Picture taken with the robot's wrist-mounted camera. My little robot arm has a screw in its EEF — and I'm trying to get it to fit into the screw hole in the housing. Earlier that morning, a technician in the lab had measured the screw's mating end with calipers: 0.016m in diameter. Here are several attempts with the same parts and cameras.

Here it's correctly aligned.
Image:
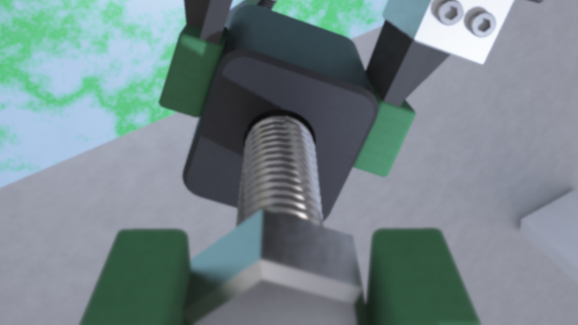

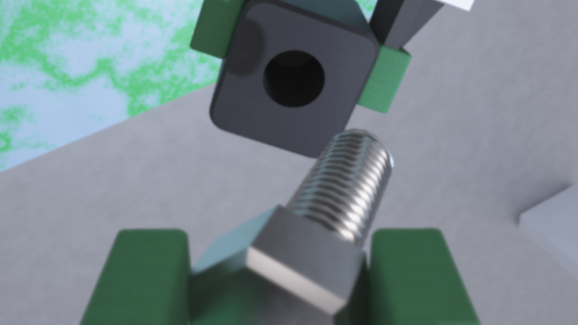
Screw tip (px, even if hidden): (359, 159)
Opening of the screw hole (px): (293, 79)
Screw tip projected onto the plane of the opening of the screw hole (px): (345, 104)

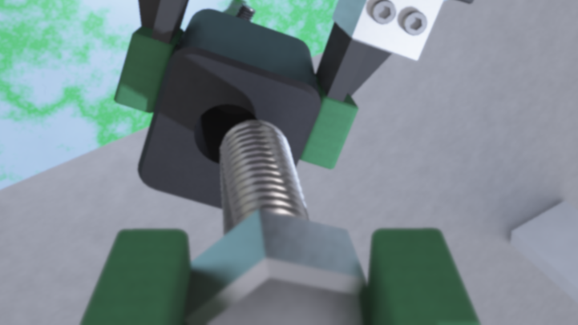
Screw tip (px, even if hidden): (254, 149)
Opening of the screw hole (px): (228, 135)
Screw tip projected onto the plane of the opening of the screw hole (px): (255, 131)

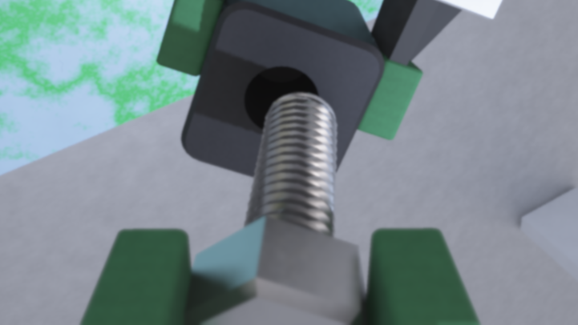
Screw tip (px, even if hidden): (301, 120)
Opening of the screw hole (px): (281, 101)
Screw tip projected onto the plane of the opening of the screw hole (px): (301, 116)

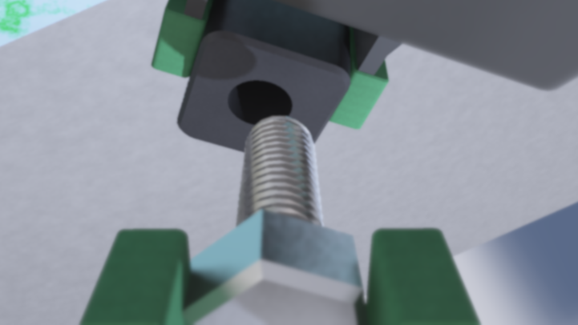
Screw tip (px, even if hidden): (279, 144)
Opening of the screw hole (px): (259, 104)
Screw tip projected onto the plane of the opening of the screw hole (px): (285, 93)

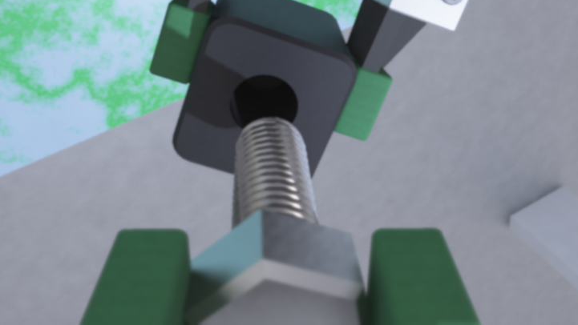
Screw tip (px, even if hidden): (270, 146)
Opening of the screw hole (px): (264, 106)
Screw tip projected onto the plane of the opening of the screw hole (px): (269, 123)

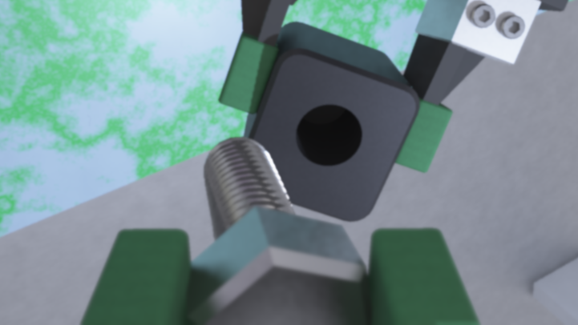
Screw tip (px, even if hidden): (237, 166)
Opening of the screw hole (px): (328, 135)
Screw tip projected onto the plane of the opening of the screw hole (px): (241, 145)

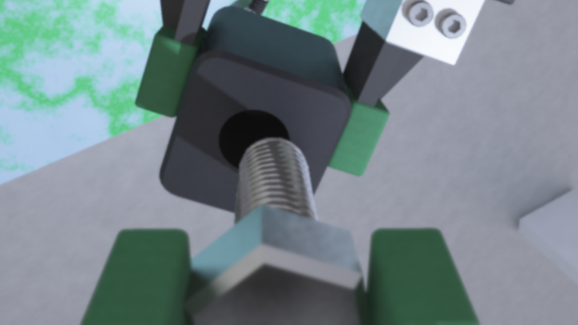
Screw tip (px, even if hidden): (273, 167)
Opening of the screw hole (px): (254, 141)
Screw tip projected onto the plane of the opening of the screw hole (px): (273, 160)
